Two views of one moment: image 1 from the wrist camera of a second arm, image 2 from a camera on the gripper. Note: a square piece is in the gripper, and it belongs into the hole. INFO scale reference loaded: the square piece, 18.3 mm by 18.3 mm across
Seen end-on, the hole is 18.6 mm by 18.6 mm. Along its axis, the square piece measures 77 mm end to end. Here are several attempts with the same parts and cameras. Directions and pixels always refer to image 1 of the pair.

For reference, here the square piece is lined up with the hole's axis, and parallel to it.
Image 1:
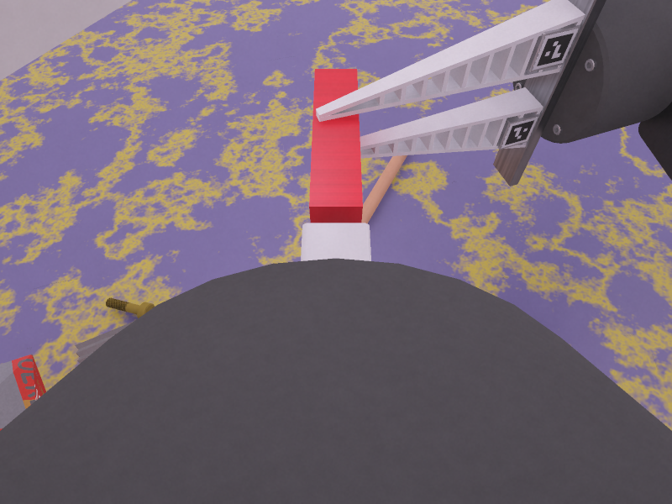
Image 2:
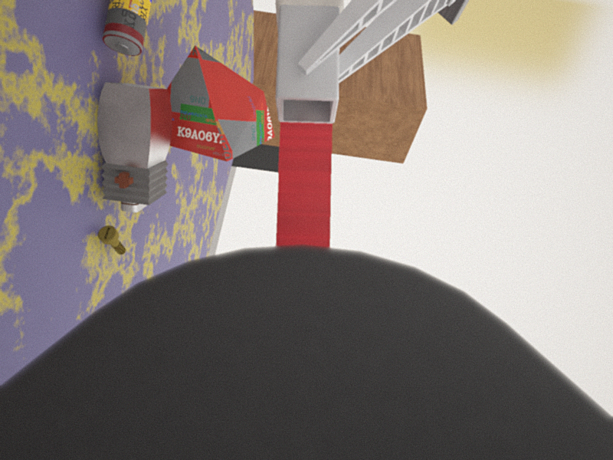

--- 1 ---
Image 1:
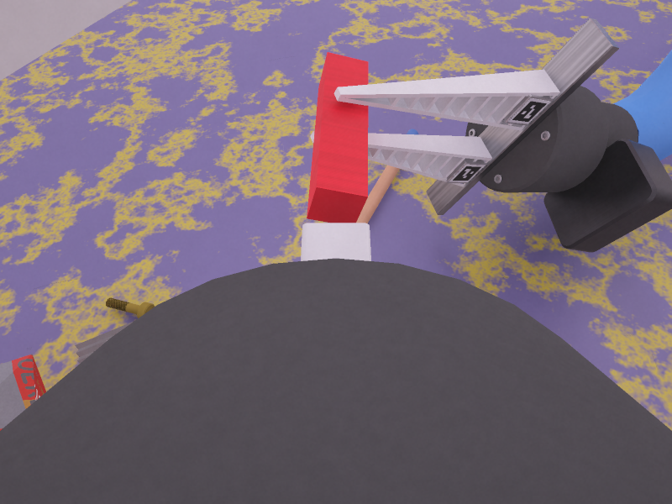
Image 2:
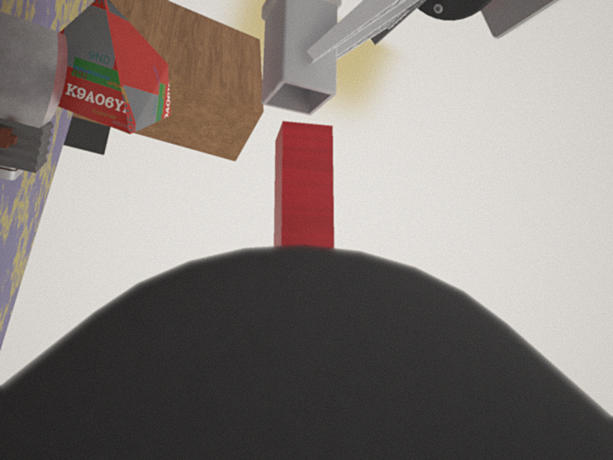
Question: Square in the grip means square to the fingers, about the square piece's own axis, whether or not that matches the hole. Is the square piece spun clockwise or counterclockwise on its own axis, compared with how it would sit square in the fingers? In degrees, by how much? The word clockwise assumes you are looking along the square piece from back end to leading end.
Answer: Clockwise, 12°
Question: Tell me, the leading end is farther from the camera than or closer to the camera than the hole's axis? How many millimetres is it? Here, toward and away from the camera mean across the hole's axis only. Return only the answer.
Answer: Closer, 2.4 mm
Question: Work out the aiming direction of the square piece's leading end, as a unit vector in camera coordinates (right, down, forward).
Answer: [-0.04, 0.84, -0.55]
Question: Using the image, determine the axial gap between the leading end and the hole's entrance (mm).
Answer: 13.1 mm

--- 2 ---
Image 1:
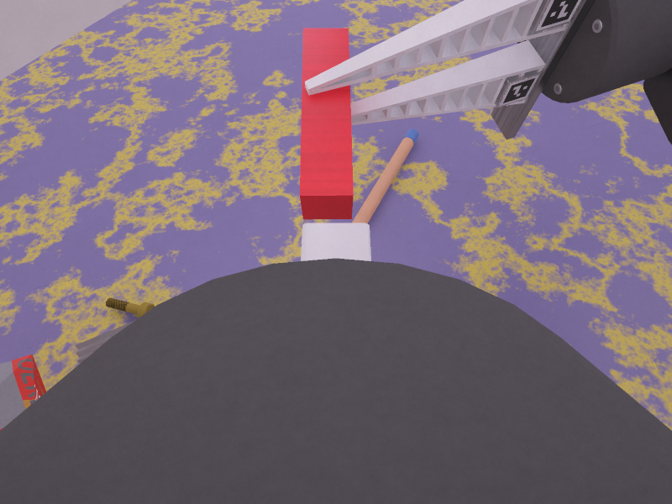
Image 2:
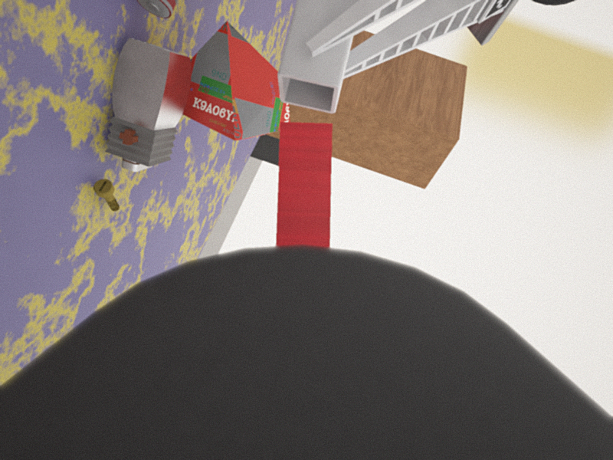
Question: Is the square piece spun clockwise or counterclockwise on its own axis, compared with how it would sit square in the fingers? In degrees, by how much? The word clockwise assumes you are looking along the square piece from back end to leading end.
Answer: 0°
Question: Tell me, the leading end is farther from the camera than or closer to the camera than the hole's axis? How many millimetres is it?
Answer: Closer, 2.4 mm
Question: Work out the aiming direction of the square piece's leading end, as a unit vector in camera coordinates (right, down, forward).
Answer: [0.01, 0.93, -0.38]
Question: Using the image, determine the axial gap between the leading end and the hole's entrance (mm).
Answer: 13.1 mm

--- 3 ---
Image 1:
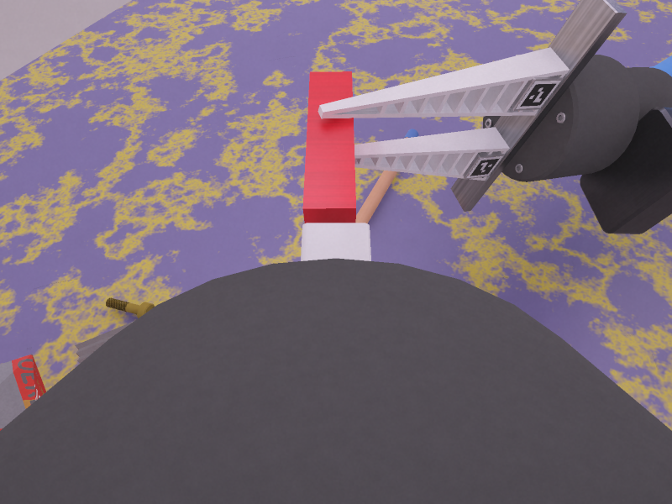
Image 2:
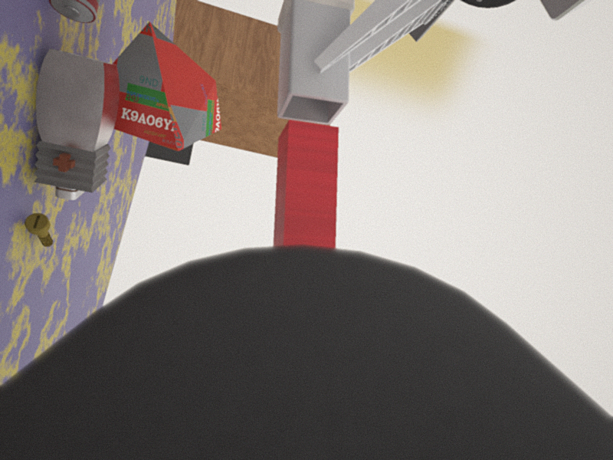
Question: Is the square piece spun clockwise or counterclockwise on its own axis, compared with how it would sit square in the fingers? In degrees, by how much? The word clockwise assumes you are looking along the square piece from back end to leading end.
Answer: Clockwise, 15°
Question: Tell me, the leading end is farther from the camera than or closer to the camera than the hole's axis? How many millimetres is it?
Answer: Farther, 0.8 mm
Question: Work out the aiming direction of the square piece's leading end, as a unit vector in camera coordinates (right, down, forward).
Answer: [0.00, 0.83, -0.56]
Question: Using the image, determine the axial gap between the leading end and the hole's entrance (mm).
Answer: 8.0 mm

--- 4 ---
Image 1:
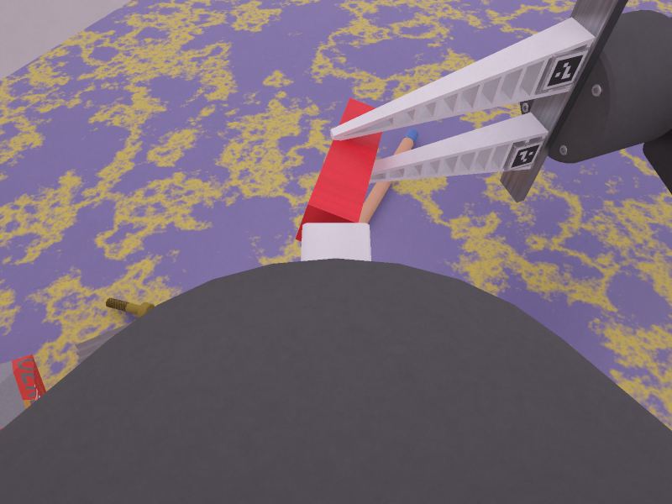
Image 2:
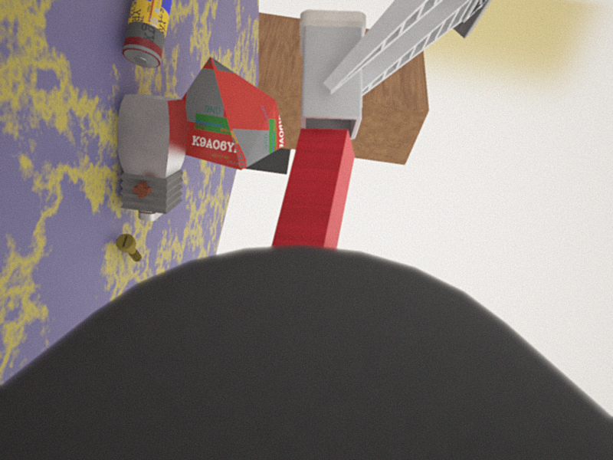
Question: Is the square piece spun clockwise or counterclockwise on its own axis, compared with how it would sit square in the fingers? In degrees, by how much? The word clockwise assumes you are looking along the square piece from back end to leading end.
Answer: Counterclockwise, 15°
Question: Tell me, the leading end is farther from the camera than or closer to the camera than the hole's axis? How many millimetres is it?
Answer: Farther, 0.1 mm
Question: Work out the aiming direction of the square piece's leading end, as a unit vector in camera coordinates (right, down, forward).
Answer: [-0.21, 0.70, -0.69]
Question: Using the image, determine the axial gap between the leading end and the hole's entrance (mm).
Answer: 4.4 mm

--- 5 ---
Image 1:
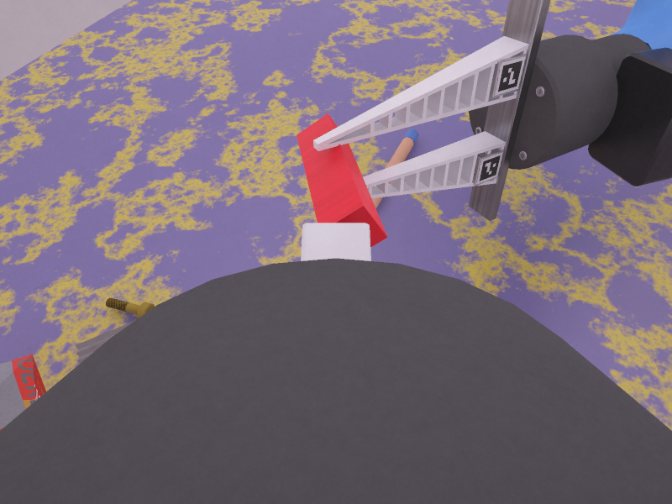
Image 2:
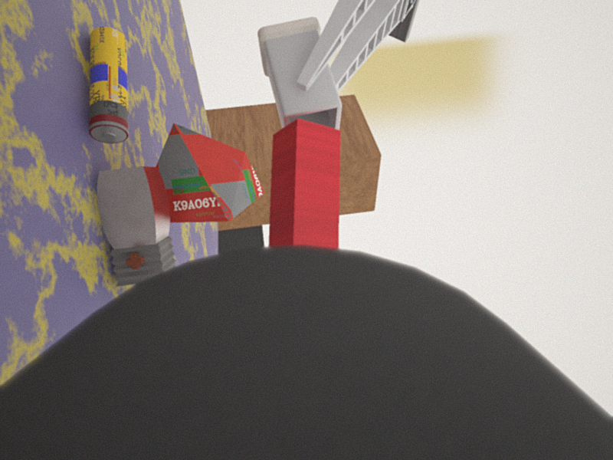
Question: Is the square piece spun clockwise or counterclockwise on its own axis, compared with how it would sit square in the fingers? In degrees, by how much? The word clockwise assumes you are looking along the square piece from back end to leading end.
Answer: Clockwise, 31°
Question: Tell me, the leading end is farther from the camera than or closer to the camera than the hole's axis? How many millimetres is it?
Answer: Farther, 4.5 mm
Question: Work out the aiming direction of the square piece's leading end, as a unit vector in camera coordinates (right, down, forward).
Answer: [0.17, 0.64, -0.75]
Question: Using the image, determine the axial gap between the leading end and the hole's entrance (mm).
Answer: 6.0 mm
